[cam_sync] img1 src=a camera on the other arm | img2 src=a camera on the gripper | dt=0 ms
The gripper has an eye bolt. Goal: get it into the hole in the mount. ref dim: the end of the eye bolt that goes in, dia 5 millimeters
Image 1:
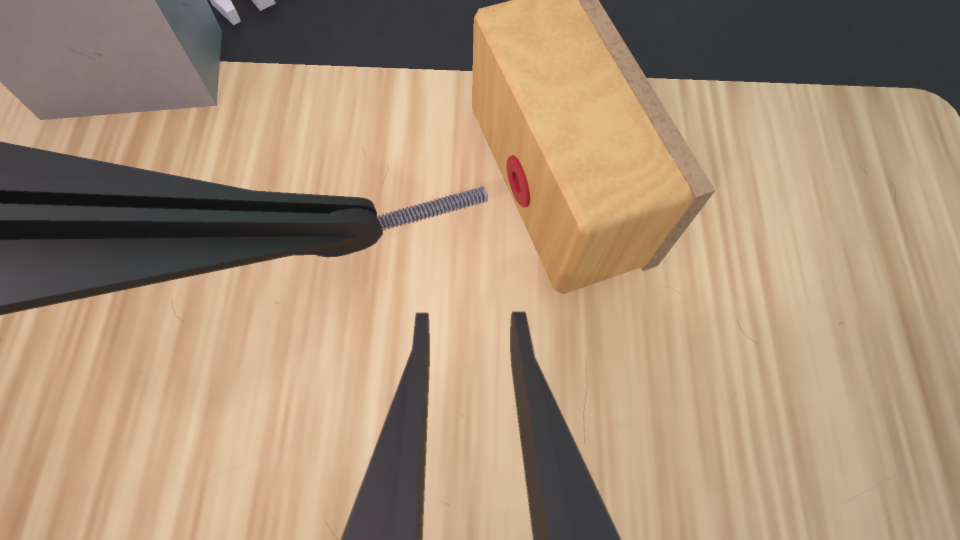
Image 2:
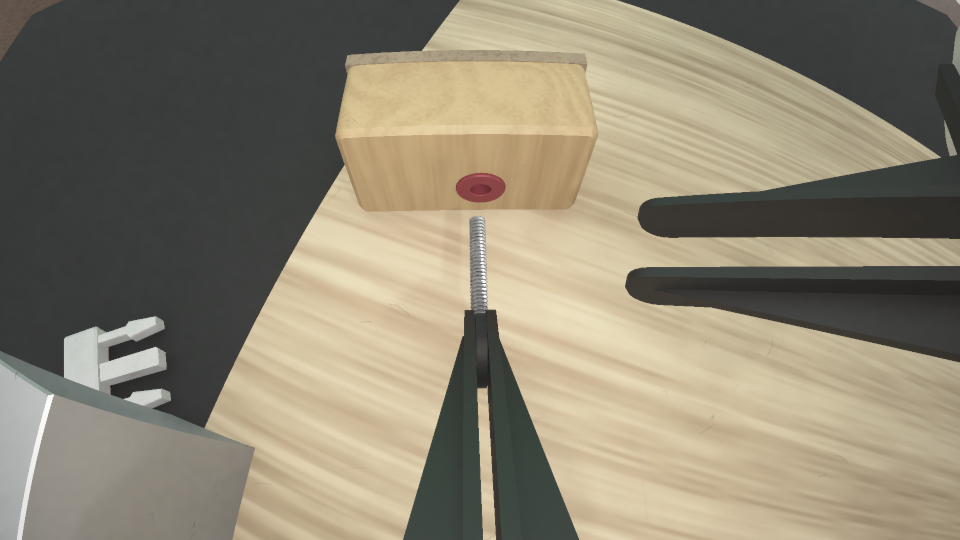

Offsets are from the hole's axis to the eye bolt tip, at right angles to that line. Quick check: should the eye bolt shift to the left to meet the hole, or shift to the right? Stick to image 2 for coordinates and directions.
It should shift to the right.

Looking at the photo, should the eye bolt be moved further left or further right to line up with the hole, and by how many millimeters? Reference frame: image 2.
Further right, 1.3 mm

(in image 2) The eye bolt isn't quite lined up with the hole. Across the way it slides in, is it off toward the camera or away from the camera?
away

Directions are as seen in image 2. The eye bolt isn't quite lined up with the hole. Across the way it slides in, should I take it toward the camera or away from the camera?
toward

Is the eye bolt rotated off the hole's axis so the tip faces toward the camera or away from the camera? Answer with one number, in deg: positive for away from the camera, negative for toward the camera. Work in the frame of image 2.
+3

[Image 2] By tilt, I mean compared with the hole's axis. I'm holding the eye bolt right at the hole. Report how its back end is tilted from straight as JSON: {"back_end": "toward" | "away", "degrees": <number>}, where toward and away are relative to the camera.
{"back_end": "toward", "degrees": 3}
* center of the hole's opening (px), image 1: (515, 182)
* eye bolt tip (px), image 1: (485, 193)
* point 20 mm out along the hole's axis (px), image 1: (448, 203)
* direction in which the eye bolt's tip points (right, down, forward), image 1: [0.94, -0.28, 0.21]
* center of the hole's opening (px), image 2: (480, 190)
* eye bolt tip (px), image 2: (477, 219)
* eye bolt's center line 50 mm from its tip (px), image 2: (481, 382)
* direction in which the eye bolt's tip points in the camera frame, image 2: [-0.03, -0.89, 0.46]
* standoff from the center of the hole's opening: 8.6 mm
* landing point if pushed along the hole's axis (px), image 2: (476, 196)
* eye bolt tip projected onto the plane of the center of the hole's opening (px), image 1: (513, 185)

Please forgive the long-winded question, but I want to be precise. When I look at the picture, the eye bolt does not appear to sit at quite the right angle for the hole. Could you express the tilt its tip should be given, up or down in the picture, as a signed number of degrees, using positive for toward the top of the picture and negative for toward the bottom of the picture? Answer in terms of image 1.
+2°

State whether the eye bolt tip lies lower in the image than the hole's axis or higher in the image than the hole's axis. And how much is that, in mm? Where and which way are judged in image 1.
lower, 0.5 mm
